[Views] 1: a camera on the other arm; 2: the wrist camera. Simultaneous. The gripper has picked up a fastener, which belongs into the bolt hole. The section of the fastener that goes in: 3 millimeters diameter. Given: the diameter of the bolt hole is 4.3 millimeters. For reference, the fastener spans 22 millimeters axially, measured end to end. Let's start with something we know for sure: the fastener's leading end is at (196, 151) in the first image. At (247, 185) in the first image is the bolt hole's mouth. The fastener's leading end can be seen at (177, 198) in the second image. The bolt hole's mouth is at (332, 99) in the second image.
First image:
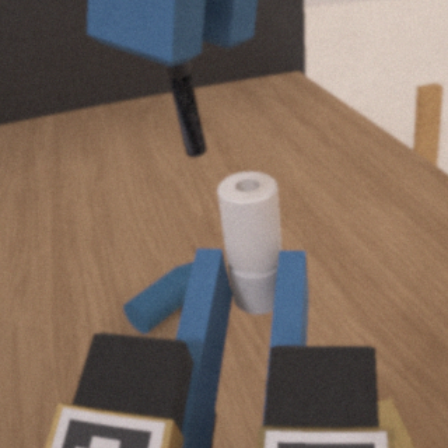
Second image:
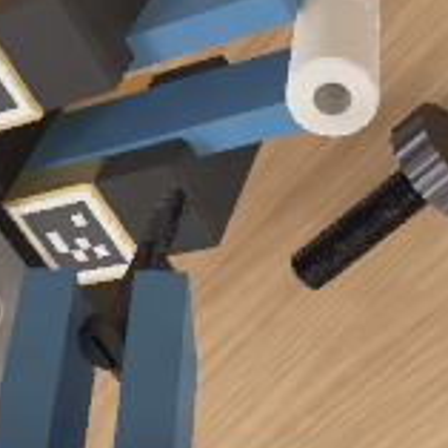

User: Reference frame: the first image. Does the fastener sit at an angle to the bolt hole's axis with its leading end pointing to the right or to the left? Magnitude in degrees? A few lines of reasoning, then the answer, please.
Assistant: Leading end at (196, 151)
10 mm back along its center line: (182, 86)
If it were straight, that would be at (188, 82)
The difference has a component of 6.0 px to the left
At about 7.77 px/mm, that's 6.0 / 7.77 = 0.8 mm
Its tail end leans asin(0.8 / 10) = 5° that way, so its leading end points to the right
=> 5° right
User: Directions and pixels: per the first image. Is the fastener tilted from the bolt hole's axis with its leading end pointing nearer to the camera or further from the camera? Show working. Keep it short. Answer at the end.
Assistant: Leading end at (196, 151)
10 mm back along its center line: (182, 86)
If it were straight, that would be at (188, 82)
The difference has a component of 3.3 px nearer to the camera
At about 2.62 px/mm, that's 3.3 / 2.62 = 1.3 mm
Its tail end leans asin(1.3 / 10) = 7° that way, so its leading end points further from the camera
=> Further
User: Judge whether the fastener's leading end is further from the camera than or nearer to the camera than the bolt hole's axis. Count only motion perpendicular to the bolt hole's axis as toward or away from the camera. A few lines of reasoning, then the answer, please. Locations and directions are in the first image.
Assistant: The first image: leading end at (196, 151), bolt hole at (247, 185)
The second image: leading end at (177, 198), bolt hole at (332, 99)
Let g be the gap along the axis, d the offset away from the first image's camera, and s the offset to the right in the first image
s ≈ -7.1 mm
In the first image it looks 5.1 mm out along the axis: 0.86 g + 0.51 d + 0.02 s = 5.1
In the second image it looks 11.2 mm out along the axis: 0.54 g - 0.57 d + 0.62 s = 11.2
Solving: g = 14.3 mm, d = -13.8 mm
=> Nearer
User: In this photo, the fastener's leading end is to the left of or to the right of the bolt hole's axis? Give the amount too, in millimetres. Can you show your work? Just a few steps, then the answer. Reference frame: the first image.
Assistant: Leading end at (196, 151), bolt hole at (247, 185)
Gap along the axis ≈ 14.3 mm
Pushed straight in, it lands at (208, 237)
Its miss has a component of 44.2 px to the left
Scale that way ≈ 6.23 px/mm
Offset = 44.2 / 6.23 = 7.1 mm
=> 7.1 mm left
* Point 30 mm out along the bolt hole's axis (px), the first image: (233, 11)
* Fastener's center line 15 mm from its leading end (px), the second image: (130, 297)
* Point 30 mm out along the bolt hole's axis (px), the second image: (319, 281)
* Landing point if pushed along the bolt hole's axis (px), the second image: (197, 120)
